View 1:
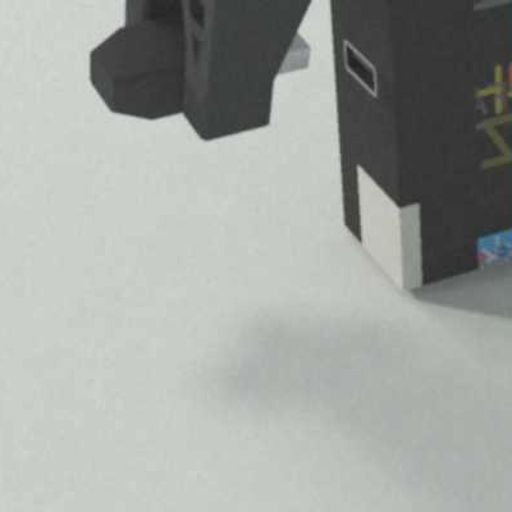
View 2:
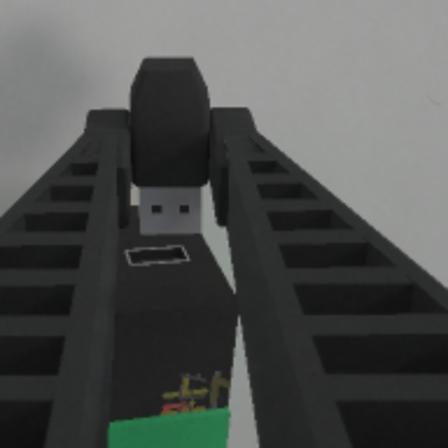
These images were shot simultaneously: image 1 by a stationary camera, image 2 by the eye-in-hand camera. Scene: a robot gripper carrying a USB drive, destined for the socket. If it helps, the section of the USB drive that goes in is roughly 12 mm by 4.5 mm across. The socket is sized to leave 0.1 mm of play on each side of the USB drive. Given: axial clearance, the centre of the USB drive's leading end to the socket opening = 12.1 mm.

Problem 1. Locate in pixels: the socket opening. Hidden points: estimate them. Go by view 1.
(360, 68)
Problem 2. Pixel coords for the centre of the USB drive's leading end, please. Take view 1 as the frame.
(293, 37)
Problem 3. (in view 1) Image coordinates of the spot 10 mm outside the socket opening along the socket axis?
(307, 80)
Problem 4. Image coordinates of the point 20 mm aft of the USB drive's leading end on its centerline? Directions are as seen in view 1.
(185, 62)
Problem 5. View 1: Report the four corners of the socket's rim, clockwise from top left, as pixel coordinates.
(345, 42), (374, 69), (375, 94), (346, 66)
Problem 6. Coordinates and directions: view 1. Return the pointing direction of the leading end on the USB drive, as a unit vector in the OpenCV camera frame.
[0.85, -0.27, 0.46]
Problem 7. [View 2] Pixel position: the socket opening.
(157, 255)
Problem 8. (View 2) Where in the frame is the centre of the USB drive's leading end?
(170, 227)
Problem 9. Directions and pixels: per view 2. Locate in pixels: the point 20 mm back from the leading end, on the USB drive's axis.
(169, 137)
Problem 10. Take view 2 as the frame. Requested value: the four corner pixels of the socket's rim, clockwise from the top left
(127, 251), (181, 247), (187, 259), (131, 264)
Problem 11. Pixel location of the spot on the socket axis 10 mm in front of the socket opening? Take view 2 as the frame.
(160, 213)
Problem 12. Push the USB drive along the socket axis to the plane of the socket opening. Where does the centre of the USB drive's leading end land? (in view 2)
(165, 281)
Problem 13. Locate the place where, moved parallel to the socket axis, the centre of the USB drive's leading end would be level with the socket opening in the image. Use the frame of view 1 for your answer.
(358, 22)
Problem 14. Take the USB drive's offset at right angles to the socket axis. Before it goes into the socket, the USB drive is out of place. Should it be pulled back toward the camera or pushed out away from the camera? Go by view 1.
Pushed out
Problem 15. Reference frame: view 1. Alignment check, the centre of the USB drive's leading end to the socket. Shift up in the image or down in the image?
down
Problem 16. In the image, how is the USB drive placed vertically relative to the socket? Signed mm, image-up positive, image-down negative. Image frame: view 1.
+7.7 mm
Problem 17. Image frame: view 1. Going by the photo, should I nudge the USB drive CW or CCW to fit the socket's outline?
Nudge it 13° CCW.
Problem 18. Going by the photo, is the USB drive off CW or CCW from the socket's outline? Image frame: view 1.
It's off 13° CW.
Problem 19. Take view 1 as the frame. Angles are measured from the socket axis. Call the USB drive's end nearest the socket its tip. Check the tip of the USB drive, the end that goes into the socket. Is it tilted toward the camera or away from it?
Away from it
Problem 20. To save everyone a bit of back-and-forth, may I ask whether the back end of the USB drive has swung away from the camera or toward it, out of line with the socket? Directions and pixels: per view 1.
Toward
